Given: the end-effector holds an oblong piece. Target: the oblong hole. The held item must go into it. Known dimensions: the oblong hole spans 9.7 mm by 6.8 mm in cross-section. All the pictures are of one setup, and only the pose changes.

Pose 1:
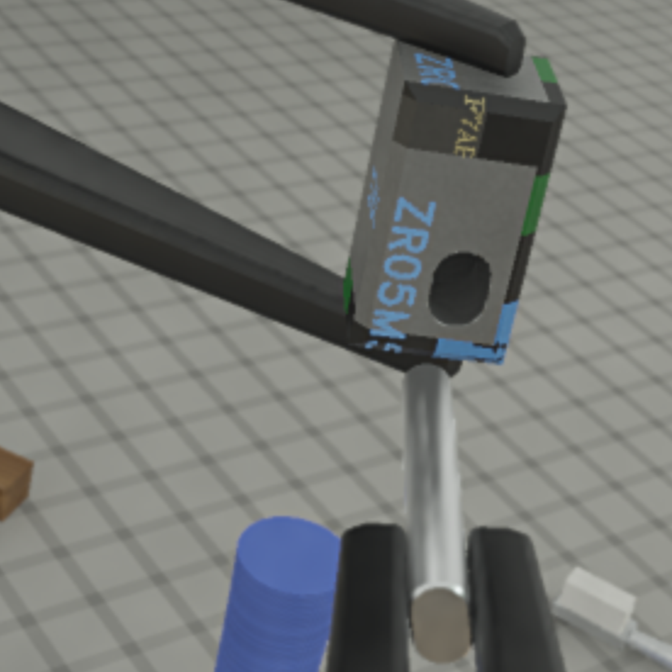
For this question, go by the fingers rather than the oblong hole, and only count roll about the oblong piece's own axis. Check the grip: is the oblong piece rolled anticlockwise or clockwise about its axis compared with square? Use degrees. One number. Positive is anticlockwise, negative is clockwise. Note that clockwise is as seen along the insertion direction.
9

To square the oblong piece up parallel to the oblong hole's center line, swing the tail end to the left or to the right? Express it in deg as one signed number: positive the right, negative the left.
3

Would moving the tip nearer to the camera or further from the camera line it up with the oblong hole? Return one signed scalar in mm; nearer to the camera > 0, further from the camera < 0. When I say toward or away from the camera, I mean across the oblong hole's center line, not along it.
7.2
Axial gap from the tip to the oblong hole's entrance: 9.5 mm

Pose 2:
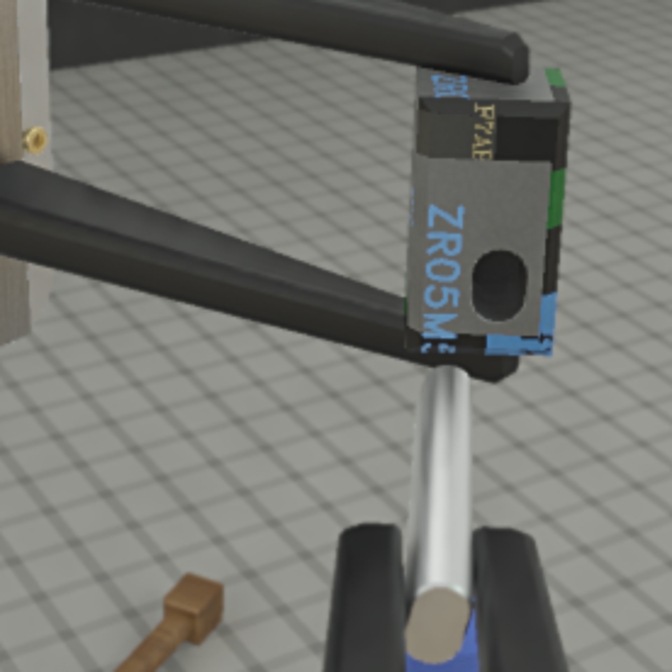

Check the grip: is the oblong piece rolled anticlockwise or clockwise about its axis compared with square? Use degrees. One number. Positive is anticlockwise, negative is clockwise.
-13

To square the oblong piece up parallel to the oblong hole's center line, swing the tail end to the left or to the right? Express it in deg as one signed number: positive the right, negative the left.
3

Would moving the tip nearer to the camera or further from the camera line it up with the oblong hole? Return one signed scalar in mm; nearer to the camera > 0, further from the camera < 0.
1.7
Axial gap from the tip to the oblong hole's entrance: 24.4 mm

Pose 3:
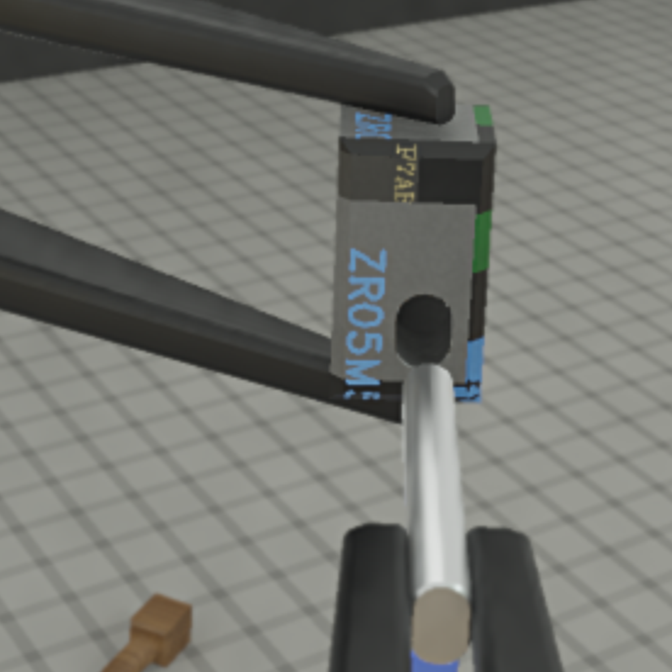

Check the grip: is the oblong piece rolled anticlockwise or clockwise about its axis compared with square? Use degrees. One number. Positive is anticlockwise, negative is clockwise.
0

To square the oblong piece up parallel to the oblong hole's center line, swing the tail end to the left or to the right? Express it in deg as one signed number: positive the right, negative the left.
0

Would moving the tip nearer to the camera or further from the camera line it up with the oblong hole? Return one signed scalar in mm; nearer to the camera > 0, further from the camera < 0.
0.0
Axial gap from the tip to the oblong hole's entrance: 16.7 mm

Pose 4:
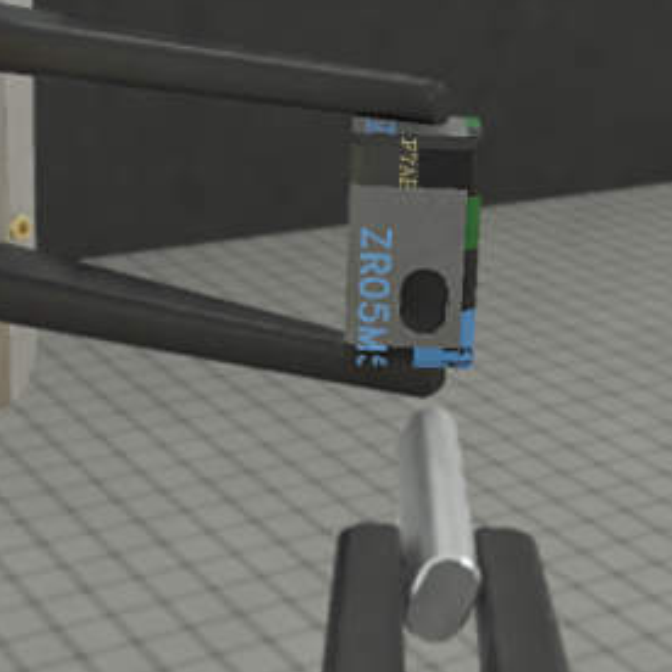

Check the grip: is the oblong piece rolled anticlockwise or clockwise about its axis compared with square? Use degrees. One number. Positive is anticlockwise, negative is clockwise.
-23

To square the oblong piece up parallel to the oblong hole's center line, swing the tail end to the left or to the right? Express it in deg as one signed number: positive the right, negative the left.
0

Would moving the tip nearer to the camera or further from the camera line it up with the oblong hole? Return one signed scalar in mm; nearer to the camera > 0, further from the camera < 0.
0.2
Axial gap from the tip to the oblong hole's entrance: 53.0 mm

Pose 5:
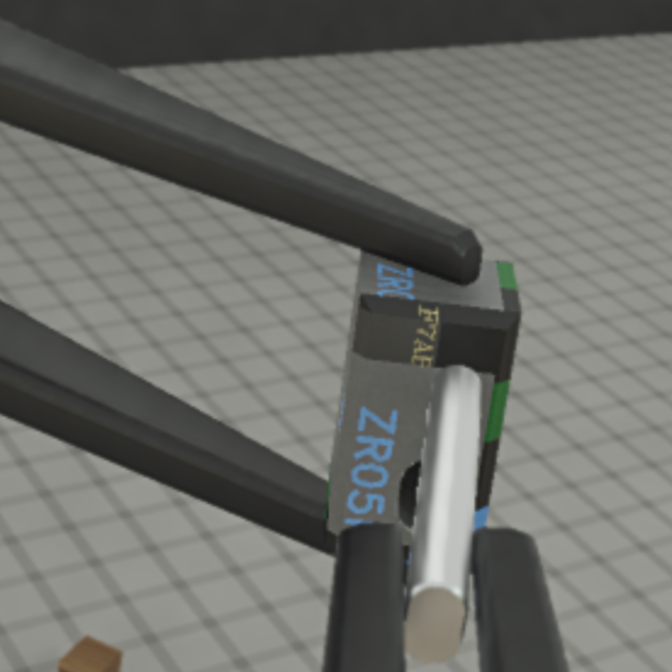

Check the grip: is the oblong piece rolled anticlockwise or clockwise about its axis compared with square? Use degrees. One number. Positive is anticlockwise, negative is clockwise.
-7

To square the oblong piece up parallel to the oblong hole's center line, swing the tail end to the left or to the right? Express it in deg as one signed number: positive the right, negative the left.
5

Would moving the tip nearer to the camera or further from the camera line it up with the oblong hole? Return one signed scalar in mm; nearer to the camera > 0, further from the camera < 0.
-15.3
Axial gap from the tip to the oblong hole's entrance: 5.2 mm

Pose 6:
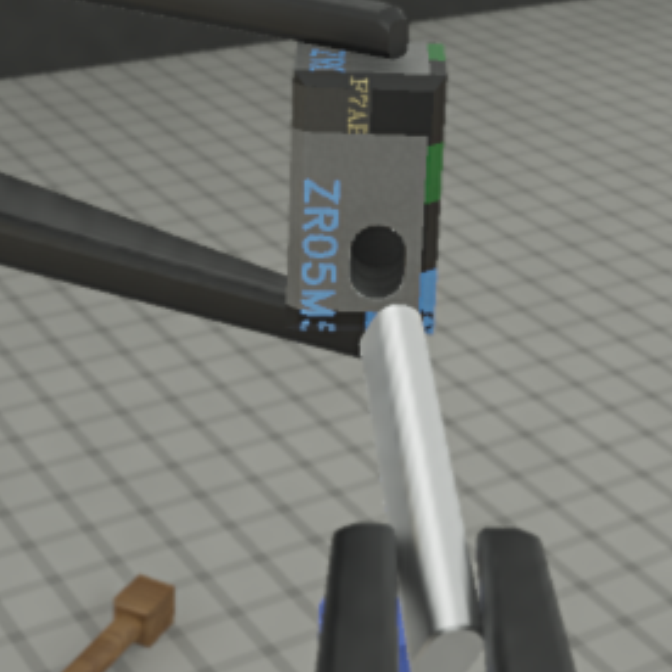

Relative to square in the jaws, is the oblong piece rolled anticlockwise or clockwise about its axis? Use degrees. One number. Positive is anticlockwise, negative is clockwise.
-24

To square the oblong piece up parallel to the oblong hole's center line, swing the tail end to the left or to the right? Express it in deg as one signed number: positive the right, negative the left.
-6

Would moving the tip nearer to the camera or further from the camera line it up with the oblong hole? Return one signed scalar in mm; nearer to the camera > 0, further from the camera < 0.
-2.1
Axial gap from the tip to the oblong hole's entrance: 24.5 mm
